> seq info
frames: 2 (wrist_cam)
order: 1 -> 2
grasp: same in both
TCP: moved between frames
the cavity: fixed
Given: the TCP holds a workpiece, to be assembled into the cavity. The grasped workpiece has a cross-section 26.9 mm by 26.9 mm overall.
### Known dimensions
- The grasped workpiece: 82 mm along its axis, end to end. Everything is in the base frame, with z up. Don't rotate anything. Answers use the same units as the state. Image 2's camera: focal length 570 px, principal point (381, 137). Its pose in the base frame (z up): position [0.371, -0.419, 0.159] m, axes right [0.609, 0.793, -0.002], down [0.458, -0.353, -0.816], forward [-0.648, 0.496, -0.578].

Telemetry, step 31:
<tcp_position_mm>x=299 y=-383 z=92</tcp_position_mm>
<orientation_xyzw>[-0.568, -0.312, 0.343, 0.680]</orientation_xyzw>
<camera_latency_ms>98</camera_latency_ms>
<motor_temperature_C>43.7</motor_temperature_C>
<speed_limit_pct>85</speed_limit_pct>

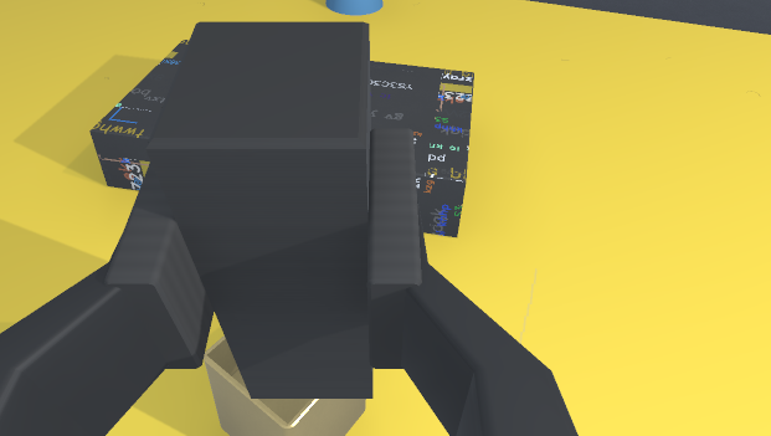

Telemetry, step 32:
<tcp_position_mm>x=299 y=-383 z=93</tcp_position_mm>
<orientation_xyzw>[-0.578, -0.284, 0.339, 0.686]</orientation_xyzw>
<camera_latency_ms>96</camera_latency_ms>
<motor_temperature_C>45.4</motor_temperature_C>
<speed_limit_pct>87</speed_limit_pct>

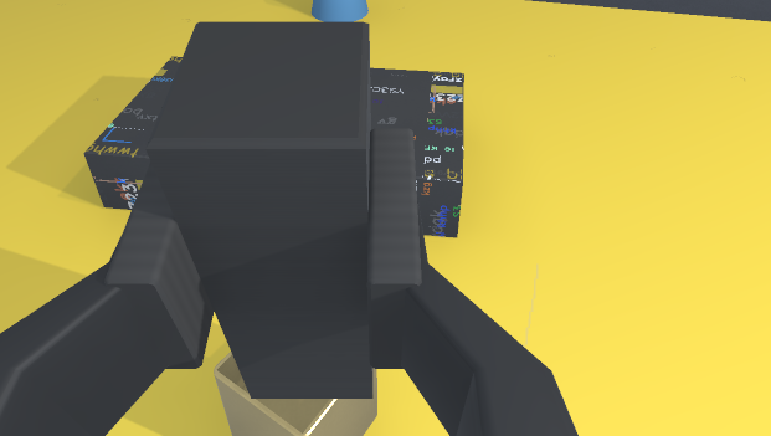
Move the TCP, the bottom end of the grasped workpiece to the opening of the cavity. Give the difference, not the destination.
x=-6 y=-3 z=-11
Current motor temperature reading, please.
45.4 C
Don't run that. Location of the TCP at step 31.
x=299 y=-383 z=92
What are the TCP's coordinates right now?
x=299 y=-383 z=93
